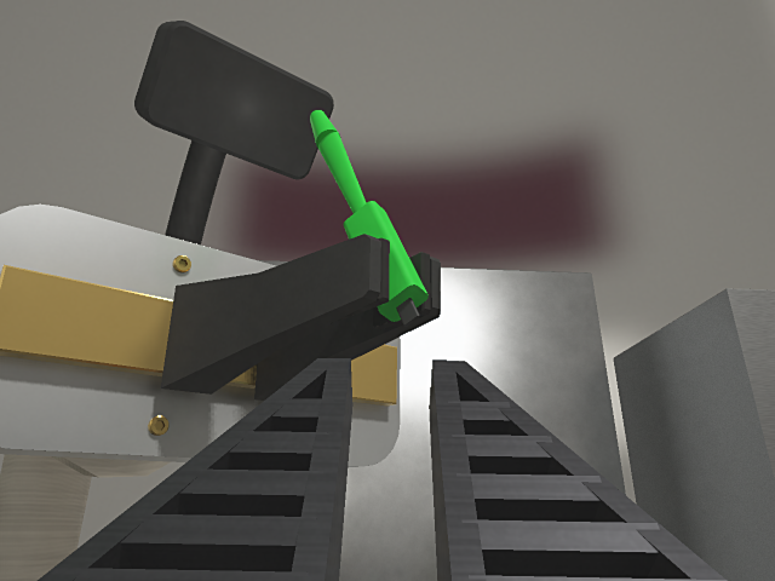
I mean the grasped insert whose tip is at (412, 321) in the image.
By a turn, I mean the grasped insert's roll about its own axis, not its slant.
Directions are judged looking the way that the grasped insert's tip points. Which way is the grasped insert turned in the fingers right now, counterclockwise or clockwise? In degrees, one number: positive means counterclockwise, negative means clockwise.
19
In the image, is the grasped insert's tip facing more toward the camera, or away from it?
toward
